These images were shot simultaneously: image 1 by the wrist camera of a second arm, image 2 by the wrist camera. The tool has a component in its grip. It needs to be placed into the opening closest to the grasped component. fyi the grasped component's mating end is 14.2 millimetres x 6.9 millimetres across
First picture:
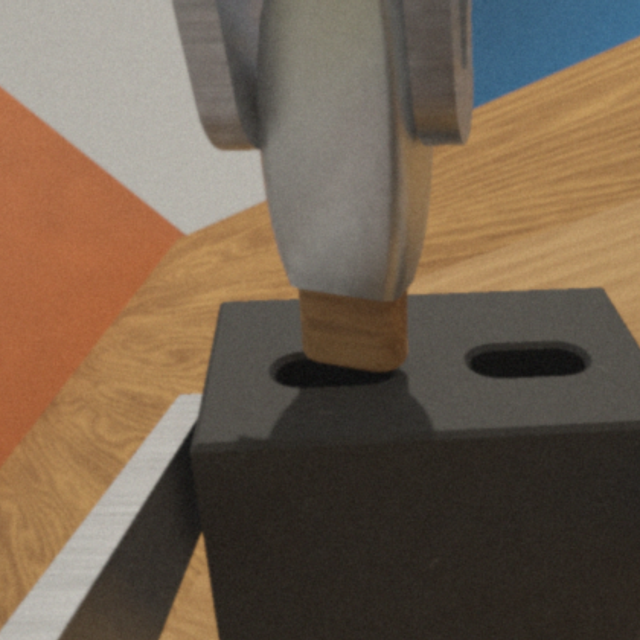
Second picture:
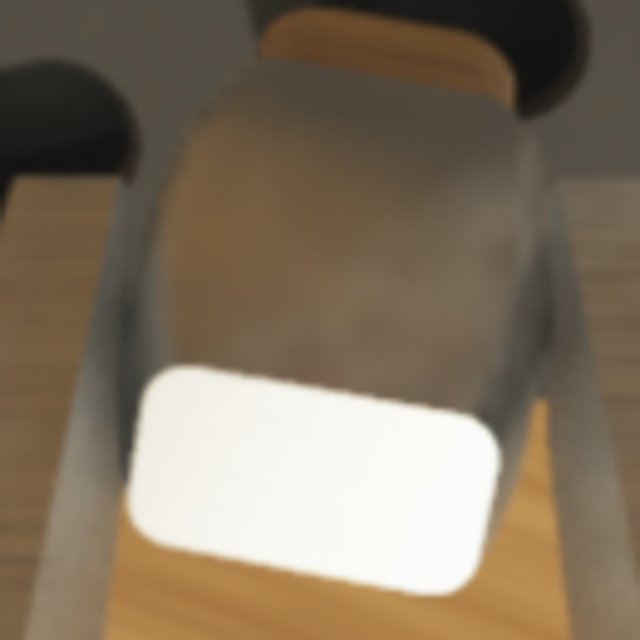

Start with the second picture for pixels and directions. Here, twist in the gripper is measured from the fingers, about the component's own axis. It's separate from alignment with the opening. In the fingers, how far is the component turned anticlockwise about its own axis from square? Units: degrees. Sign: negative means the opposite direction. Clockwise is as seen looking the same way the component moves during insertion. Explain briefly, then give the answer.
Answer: Across its tip, its midline runs from (263, 54) to (505, 98)
Square in the fingers, that would run from (262, 72) to (507, 80)
So it's rolled about 9° clockwise
Answer: -9
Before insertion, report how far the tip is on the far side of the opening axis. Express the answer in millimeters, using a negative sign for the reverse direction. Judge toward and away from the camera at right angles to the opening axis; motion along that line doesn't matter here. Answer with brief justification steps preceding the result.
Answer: The second picture: tip at (384, 76), opening at (435, 55)
The first picture: tip at (354, 354), opening at (334, 367)
Let g be the gap along the axis, d the offset away from the second picture's camera, and s the offset to the right in the second picture
s ≈ -2.6 mm
In the second picture it looks 1.5 mm out along the axis: 0.36 g + 0.93 d + 0.02 s = 1.5
In the first picture it looks 1.6 mm out along the axis: 0.87 g + 0.45 d + 0.2 s = 1.6
Solving: g = 2.0 mm, d = 0.9 mm
Answer: 0.9
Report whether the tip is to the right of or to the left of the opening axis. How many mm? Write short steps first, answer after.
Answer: Tip at (384, 76), opening at (435, 55)
Gap along the axis ≈ 1.9 mm
Pushed straight in, it lands at (386, 63)
Its miss has a component of 46.8 px to the left
Scale that way ≈ 18.28 px/mm
Offset = 46.8 / 18.28 = 2.6 mm
Answer: left, 2.6 mm
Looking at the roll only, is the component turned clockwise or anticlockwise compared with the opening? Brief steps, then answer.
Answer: Across its tip, its midline runs from (263, 54) to (505, 98)
Matched to the opening, that would run from (266, 102) to (504, 49)
So it's rolled about 24° clockwise
Answer: clockwise
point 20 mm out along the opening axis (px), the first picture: (327, 223)
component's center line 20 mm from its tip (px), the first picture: (349, 207)
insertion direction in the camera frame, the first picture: [-0.01, 0.86, 0.52]
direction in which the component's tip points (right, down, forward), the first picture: [-0.01, 0.86, 0.52]
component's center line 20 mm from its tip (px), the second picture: (356, 227)
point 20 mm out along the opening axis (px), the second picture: (414, 203)
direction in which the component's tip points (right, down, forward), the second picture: [0.10, -0.41, 0.91]
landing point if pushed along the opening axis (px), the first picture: (355, 367)
